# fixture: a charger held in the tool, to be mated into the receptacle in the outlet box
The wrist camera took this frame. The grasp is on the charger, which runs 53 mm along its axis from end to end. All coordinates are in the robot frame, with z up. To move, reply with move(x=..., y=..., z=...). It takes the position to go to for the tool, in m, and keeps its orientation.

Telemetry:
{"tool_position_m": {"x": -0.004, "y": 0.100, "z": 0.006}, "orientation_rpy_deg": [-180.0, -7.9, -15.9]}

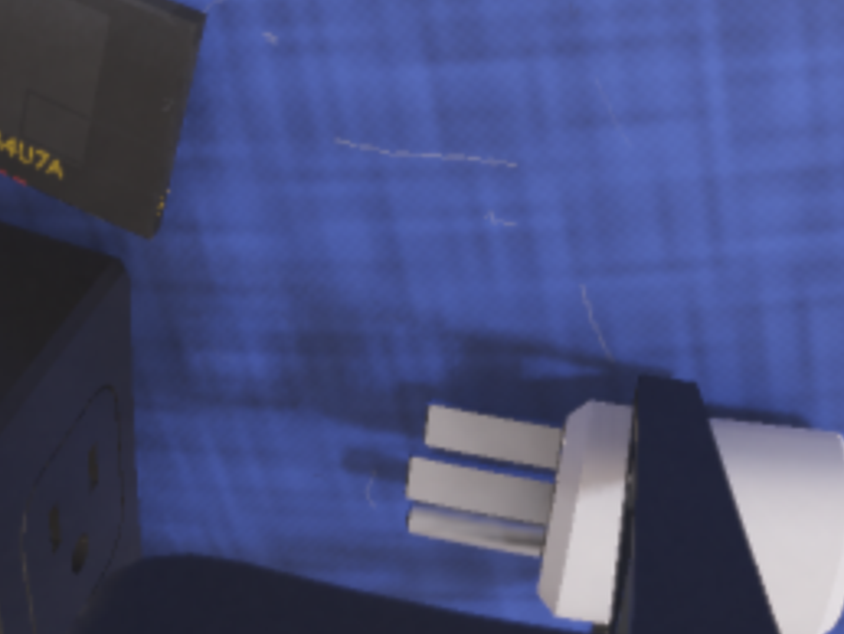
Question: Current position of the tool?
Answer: {"x": -0.004, "y": 0.100, "z": 0.006}
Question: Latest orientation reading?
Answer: [-180.0, -7.9, -15.9]
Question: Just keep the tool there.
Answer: move(x=-0.004, y=0.100, z=0.006)
